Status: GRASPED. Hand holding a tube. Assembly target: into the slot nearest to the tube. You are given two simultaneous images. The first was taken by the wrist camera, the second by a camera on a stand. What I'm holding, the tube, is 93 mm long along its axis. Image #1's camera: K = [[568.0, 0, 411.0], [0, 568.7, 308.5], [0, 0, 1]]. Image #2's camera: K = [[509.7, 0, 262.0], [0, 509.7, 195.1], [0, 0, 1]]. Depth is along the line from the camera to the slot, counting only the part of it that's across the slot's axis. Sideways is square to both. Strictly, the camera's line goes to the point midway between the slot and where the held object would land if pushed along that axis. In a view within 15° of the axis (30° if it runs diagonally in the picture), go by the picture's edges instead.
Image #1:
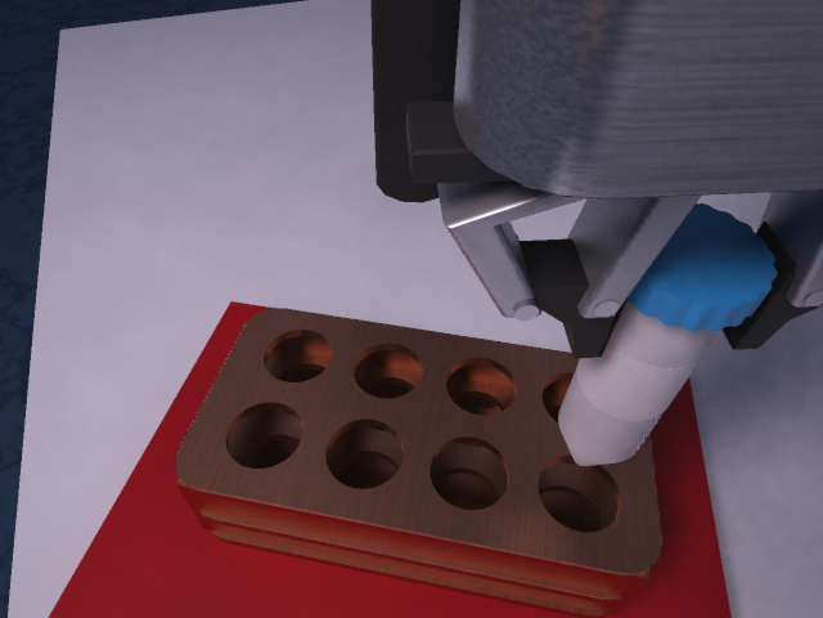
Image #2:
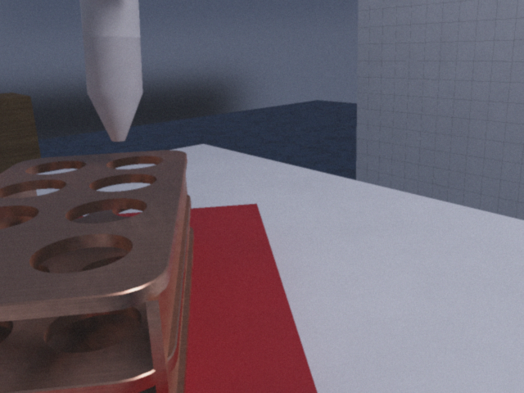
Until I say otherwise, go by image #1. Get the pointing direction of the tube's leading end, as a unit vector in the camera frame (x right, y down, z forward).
[-0.01, 0.64, 0.77]
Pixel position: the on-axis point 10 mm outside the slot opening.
[586, 477]
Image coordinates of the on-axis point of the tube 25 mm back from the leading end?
[602, 419]
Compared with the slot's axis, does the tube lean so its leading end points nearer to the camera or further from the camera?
Further
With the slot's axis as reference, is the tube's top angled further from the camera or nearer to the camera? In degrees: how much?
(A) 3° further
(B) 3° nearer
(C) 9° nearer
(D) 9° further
B
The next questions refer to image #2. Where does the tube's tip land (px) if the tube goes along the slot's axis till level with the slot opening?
[121, 163]
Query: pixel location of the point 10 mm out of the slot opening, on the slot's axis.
[132, 141]
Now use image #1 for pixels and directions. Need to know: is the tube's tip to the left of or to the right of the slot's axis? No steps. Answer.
Left
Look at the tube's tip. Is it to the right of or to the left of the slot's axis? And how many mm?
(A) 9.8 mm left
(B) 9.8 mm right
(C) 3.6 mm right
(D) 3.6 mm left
D
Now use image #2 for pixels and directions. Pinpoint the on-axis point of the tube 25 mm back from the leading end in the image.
[114, 85]
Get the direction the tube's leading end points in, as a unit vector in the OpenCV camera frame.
[-0.02, 0.96, 0.28]
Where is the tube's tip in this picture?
[118, 140]
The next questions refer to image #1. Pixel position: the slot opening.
[579, 491]
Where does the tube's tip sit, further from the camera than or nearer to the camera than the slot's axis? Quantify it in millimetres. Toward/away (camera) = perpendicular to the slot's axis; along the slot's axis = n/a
5.2 mm further
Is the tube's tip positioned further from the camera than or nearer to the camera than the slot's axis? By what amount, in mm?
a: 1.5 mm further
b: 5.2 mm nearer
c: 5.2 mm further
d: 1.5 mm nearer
c
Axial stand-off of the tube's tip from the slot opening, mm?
11.1 mm
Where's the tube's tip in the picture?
[582, 457]
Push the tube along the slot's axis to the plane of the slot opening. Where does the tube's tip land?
[574, 474]
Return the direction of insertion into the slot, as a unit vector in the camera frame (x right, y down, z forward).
[-0.01, 0.69, 0.73]
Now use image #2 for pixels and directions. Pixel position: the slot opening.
[135, 162]
